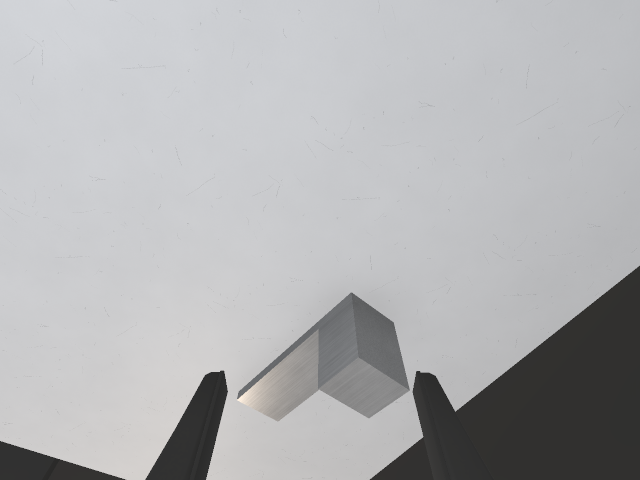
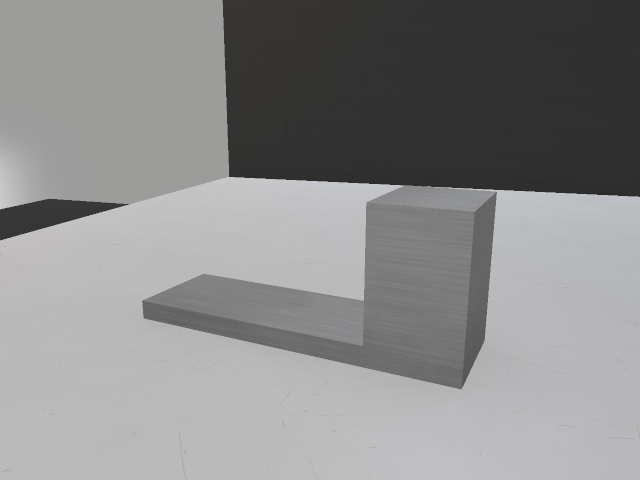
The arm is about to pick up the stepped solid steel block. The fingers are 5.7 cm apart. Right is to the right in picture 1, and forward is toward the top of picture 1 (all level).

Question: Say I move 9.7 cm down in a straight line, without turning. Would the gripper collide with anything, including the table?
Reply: No
